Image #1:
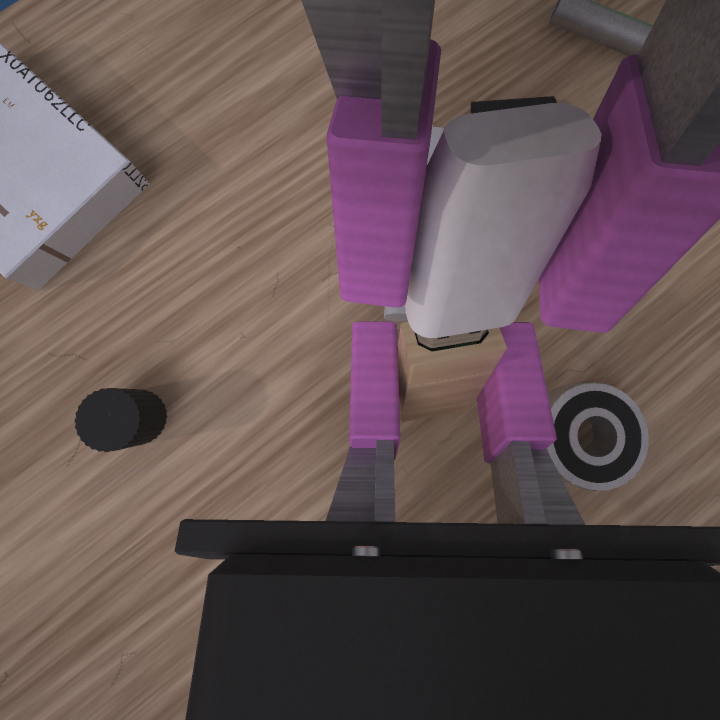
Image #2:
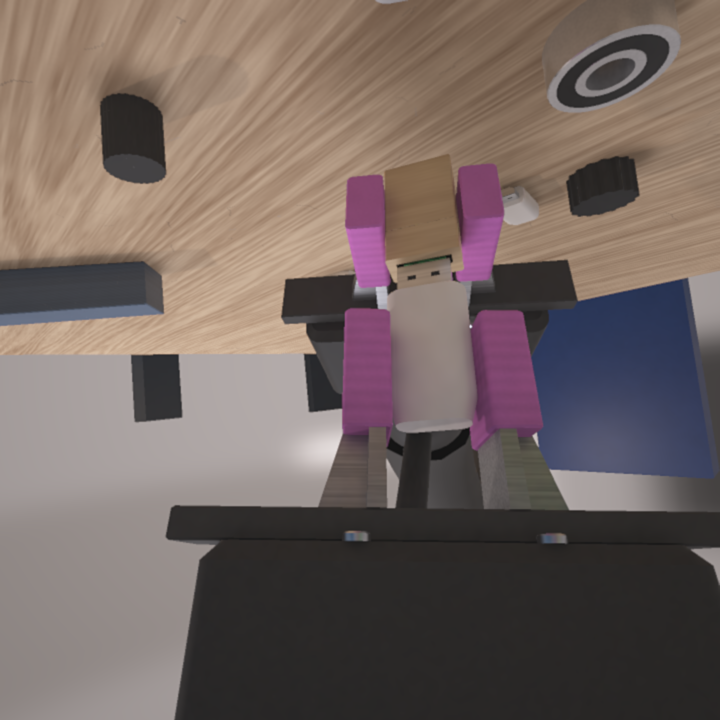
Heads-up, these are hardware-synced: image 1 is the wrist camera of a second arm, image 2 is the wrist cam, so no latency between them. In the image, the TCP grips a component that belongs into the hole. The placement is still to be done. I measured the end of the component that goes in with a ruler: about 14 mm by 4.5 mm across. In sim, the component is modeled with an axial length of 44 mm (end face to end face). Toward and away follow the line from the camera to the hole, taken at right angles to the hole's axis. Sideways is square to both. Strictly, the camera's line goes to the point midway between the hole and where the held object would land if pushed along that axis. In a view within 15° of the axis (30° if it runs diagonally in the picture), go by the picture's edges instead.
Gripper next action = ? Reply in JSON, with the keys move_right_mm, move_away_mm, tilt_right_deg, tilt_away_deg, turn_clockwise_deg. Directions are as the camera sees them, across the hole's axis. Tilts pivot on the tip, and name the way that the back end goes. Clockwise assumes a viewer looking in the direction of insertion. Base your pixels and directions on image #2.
{"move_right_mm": 0.2, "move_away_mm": -0.1, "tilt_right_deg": 0, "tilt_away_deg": 0, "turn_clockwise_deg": 0}
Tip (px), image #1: (452, 335)
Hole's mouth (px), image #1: (452, 336)
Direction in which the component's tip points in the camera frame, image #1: [0.02, 0.45, 0.89]
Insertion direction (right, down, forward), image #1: [0.01, 0.46, 0.89]
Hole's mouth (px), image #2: (425, 265)
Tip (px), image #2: (424, 267)
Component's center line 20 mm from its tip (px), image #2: (428, 332)
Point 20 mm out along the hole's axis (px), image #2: (429, 330)
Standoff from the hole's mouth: 0.5 mm
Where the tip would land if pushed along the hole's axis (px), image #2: (424, 265)
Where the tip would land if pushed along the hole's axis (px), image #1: (451, 336)
